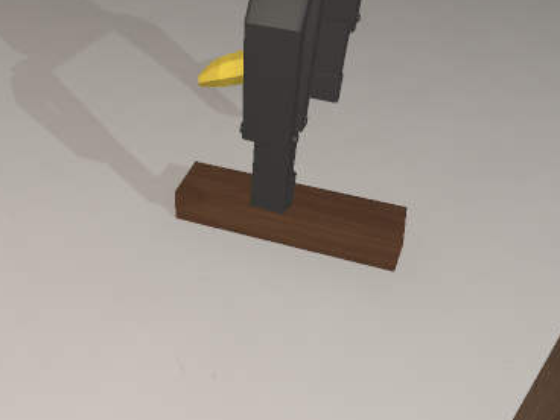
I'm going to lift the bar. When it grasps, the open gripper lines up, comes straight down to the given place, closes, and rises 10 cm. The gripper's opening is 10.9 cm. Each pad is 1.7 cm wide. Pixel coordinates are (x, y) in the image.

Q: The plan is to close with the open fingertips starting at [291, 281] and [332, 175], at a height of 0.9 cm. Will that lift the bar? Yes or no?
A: Yes
